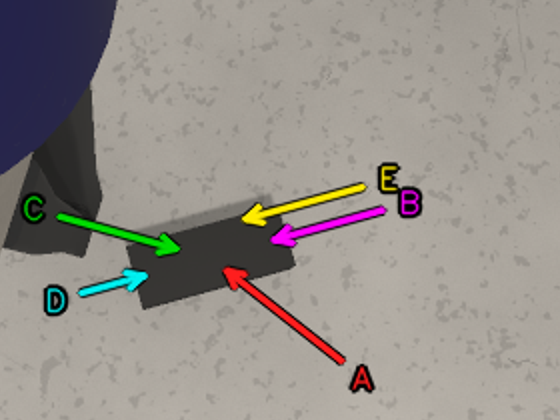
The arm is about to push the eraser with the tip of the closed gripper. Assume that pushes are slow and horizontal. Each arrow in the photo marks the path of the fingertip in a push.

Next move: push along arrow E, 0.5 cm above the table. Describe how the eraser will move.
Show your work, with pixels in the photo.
The push goes from (362, 187) to (245, 219).
In the photo, it goes mostly left.
The center of mass is at (209, 258).
The push's line passes above the center of mass.
Pushing left, above the center of mass, turns it counterclockwise.
Answer: It slides, and turns counterclockwise by about 15° (seen from above).
